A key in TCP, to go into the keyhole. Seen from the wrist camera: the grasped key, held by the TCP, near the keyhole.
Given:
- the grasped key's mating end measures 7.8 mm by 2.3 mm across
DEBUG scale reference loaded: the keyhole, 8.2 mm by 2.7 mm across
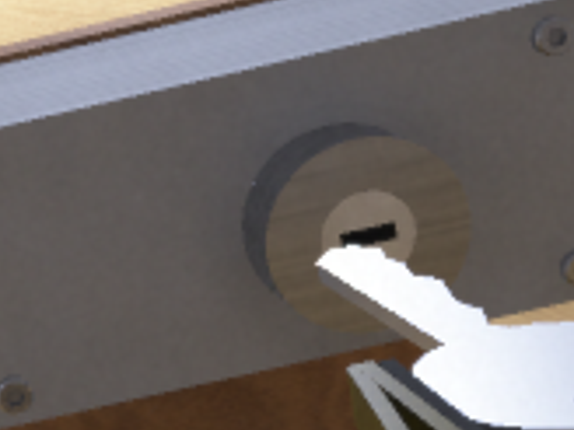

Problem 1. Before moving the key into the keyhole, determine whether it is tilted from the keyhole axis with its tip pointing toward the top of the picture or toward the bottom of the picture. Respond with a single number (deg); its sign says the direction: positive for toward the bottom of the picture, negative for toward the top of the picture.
2

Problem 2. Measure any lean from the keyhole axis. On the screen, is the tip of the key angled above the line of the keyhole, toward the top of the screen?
No

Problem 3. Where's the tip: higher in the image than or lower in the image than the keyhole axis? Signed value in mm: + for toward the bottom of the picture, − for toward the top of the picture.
-8

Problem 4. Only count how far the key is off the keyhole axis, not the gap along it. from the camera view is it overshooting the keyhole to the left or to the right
to the left

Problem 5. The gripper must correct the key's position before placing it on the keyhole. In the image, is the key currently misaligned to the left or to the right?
To the left

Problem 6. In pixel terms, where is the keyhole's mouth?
(368, 236)

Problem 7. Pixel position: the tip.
(340, 258)

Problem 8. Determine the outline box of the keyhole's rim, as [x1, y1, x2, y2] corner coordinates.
[339, 221, 397, 251]

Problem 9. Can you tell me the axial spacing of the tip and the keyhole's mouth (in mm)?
38 mm

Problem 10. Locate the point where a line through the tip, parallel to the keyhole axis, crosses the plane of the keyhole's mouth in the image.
(228, 180)
